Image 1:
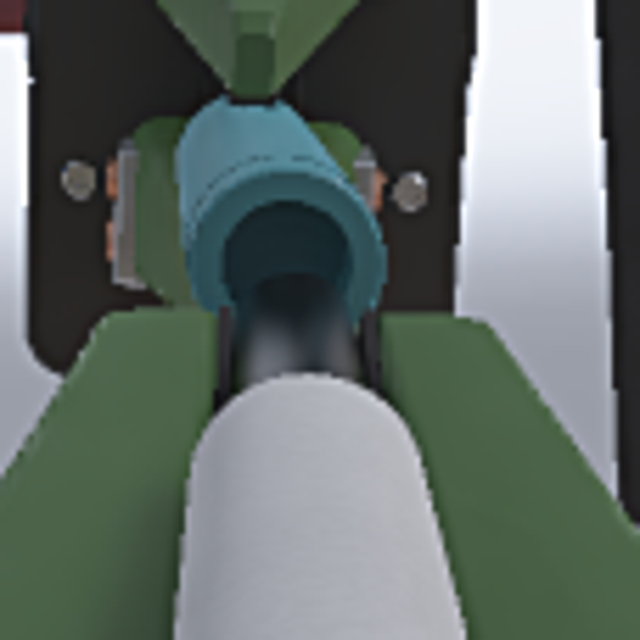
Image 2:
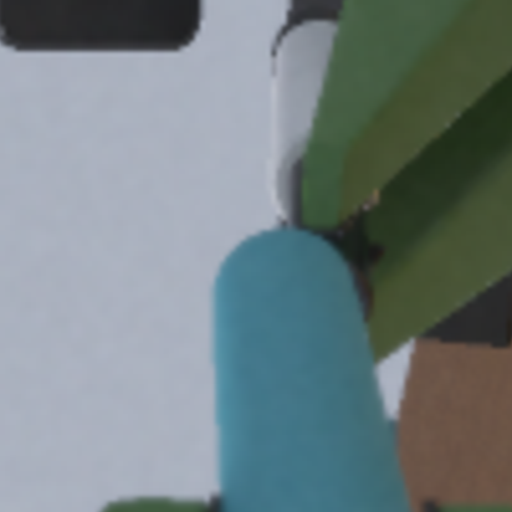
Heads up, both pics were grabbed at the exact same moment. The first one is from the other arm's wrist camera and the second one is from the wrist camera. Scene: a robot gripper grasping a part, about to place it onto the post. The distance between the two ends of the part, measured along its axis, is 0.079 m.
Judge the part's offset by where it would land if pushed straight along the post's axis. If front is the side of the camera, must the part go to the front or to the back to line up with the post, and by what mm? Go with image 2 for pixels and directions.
To the back, 0.8 mm.
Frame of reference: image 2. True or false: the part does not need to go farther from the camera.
False
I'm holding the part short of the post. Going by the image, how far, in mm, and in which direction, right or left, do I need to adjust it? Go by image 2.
4.2 mm, right
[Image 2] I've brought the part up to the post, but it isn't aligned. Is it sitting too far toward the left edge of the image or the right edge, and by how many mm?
The left edge, 4.2 mm
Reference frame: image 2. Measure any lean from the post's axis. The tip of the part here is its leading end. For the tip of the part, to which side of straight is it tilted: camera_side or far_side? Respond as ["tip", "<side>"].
["tip", "far_side"]
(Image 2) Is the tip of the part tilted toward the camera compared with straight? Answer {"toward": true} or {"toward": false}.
{"toward": false}
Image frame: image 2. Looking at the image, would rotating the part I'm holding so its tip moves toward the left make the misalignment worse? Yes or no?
Yes
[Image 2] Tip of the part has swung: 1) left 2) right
1
